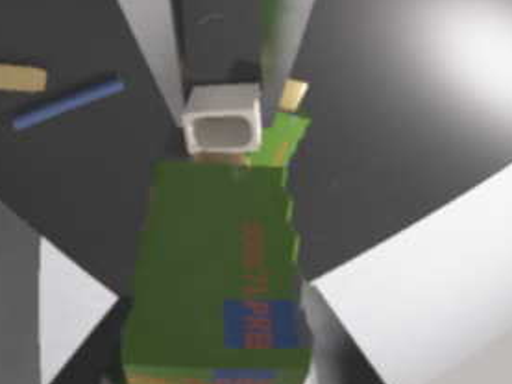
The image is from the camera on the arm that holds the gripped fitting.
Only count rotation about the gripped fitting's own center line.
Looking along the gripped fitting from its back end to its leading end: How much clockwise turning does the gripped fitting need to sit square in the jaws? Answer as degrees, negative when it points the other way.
-9
